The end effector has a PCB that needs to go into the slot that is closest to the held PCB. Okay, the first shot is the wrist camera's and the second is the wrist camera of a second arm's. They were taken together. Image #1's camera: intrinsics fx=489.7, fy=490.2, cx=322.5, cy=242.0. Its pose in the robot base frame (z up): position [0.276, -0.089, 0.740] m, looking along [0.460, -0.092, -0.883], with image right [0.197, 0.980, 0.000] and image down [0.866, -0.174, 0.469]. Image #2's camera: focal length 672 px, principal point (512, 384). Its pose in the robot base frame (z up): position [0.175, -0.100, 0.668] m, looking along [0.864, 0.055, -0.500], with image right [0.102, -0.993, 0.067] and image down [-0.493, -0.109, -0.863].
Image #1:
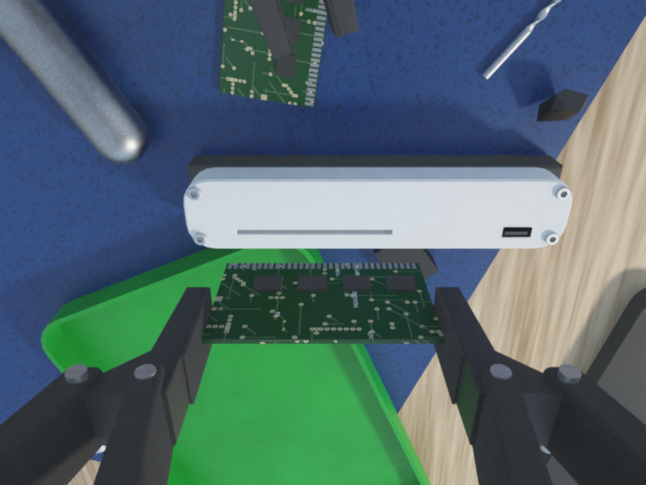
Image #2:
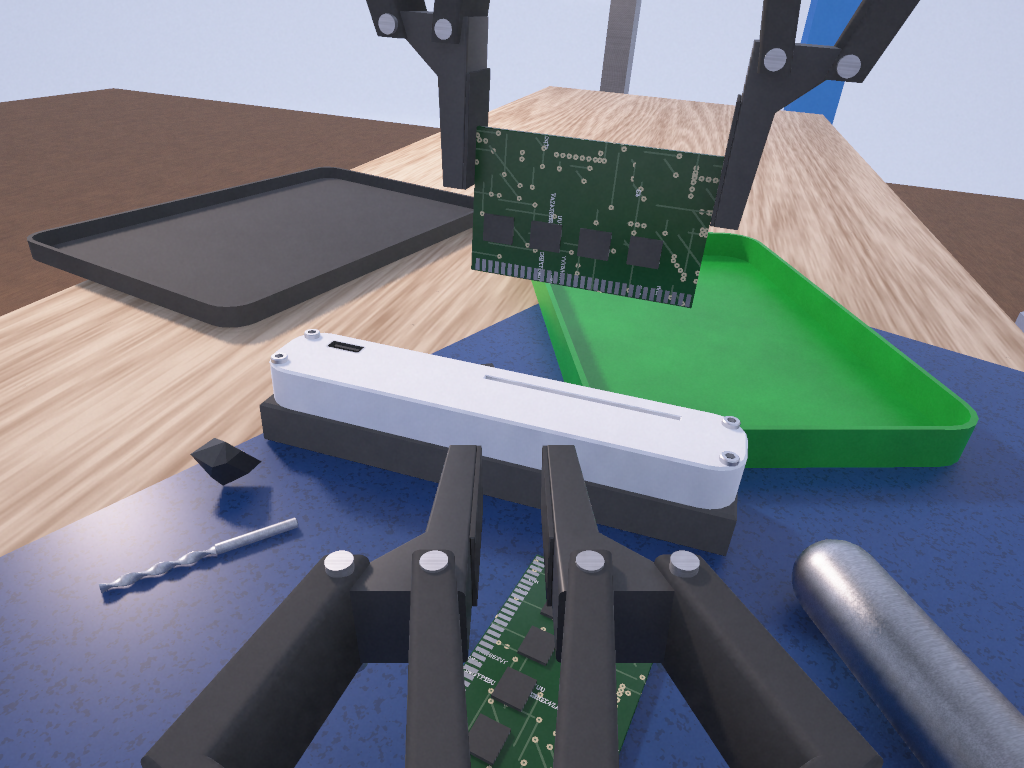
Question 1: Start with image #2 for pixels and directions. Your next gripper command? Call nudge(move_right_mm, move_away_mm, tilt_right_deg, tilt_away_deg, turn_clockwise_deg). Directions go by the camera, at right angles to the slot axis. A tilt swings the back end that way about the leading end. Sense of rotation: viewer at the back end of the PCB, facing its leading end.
nudge(4.9, 7.5, 0, 0, 0)
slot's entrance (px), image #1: (314, 232)
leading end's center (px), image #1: (323, 264)
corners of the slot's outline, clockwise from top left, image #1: (237, 229), (390, 229), (390, 234), (238, 234)
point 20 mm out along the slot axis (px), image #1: (313, 255)
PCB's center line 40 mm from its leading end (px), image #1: (323, 340)
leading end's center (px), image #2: (577, 287)
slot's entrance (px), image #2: (579, 396)
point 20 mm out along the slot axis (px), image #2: (586, 342)
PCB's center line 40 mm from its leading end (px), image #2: (595, 144)
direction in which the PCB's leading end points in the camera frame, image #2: [-0.07, 0.86, 0.50]
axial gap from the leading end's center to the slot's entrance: 0.0408 m
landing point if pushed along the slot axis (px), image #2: (562, 406)
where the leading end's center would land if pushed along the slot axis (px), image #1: (323, 214)
